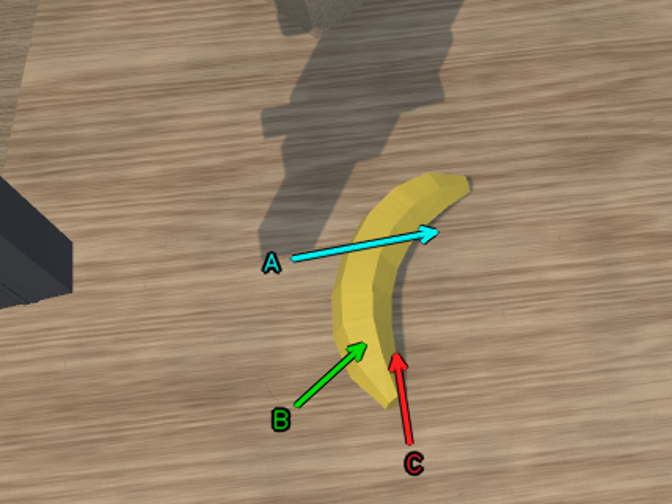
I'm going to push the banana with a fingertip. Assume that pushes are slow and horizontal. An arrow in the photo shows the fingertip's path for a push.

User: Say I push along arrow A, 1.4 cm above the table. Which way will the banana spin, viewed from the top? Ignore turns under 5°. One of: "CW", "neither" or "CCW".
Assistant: CW
